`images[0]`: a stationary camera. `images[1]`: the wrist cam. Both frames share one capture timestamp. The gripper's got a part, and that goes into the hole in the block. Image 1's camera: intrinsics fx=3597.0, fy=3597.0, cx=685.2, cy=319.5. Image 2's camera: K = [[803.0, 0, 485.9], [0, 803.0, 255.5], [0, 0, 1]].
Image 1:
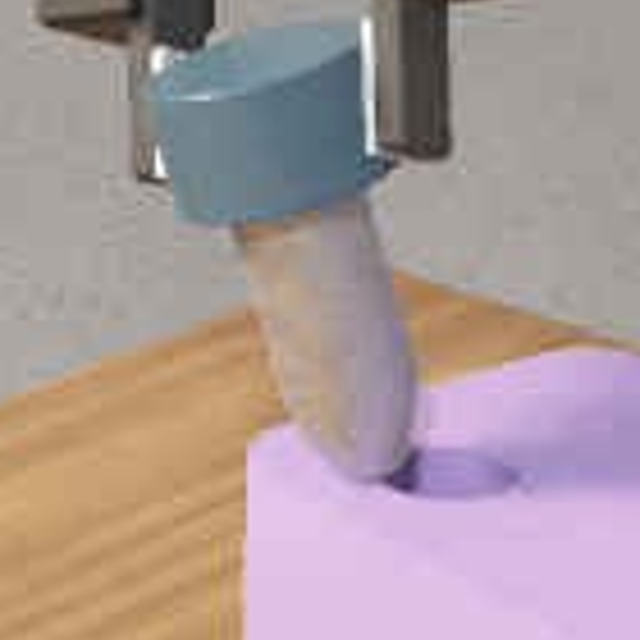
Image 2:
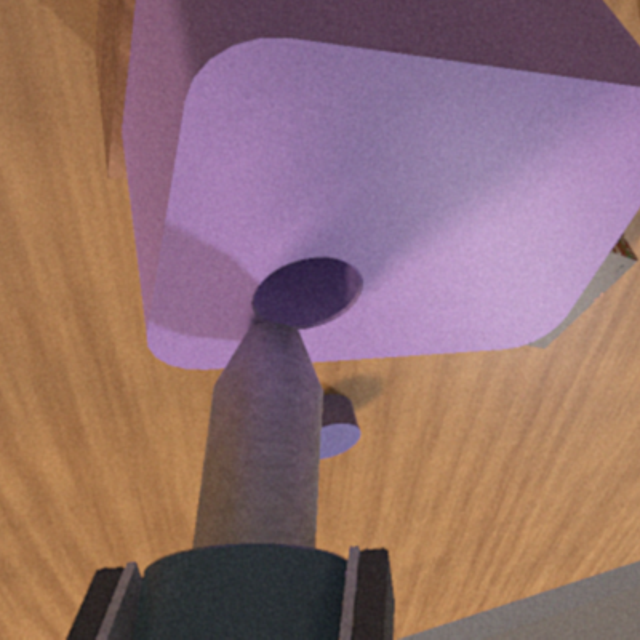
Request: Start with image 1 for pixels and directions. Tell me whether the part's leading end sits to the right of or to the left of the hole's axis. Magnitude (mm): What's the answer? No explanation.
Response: Left, 9.5 mm
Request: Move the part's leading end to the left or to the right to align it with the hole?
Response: Right
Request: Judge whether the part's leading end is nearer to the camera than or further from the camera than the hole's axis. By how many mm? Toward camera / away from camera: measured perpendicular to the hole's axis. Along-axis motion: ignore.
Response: Nearer, 2.1 mm
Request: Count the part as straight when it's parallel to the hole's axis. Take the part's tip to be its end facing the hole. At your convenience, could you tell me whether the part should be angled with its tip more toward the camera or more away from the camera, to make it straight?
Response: Away
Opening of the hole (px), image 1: [448, 471]
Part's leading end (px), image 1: [374, 465]
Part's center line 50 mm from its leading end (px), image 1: [266, 94]
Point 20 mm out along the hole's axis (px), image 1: [453, 325]
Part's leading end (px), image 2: [273, 335]
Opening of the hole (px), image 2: [308, 295]
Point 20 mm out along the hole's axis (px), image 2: [337, 394]
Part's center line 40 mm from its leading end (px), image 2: [251, 583]
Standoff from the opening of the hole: 1.5 mm
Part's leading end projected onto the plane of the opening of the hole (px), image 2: [272, 328]
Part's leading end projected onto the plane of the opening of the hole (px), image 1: [373, 476]
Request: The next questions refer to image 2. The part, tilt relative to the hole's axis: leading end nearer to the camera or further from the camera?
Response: Nearer
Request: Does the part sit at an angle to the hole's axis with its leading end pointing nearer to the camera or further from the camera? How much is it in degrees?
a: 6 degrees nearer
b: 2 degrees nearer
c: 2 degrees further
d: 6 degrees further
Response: a
